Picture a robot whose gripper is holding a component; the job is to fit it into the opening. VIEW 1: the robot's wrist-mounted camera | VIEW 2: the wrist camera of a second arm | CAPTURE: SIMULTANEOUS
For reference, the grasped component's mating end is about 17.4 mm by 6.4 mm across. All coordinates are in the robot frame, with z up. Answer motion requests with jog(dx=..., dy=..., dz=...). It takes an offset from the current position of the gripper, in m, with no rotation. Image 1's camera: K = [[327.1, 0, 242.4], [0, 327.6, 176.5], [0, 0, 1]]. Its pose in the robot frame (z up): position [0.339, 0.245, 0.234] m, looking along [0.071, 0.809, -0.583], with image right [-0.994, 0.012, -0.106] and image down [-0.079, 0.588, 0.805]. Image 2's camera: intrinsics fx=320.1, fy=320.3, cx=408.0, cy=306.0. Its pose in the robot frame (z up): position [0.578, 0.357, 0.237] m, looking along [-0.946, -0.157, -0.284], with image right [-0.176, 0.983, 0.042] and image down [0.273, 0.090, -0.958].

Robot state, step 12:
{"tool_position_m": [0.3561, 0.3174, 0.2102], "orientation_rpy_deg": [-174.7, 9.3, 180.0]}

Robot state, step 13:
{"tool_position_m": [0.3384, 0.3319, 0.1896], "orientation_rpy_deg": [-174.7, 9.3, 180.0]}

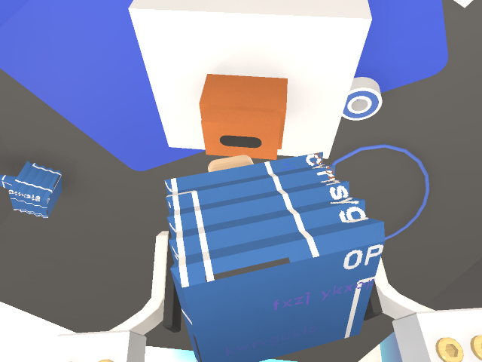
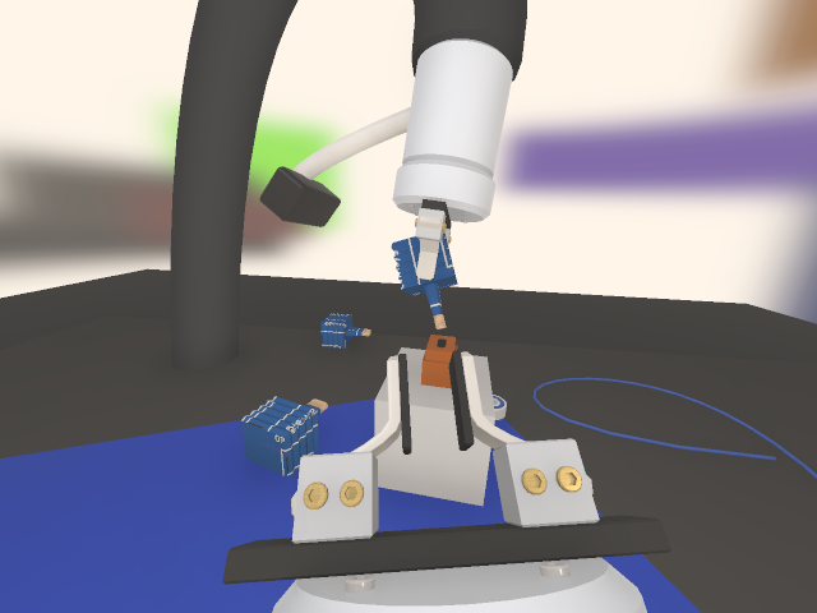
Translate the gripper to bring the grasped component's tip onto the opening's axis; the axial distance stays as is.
jog(dx=-0.0029, dy=0.0008, dz=0.0000)

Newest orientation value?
[-174.7, 9.3, 180.0]

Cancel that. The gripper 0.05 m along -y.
jog(dx=0.0000, dy=-0.0500, dz=0.0000)
